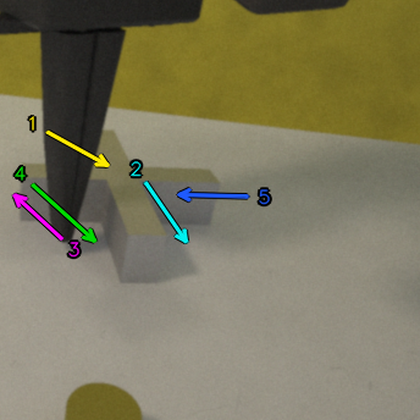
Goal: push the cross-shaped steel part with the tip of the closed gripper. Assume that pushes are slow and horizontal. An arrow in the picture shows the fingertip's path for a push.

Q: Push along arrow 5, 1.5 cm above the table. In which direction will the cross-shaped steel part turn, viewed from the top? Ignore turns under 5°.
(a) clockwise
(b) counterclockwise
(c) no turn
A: c
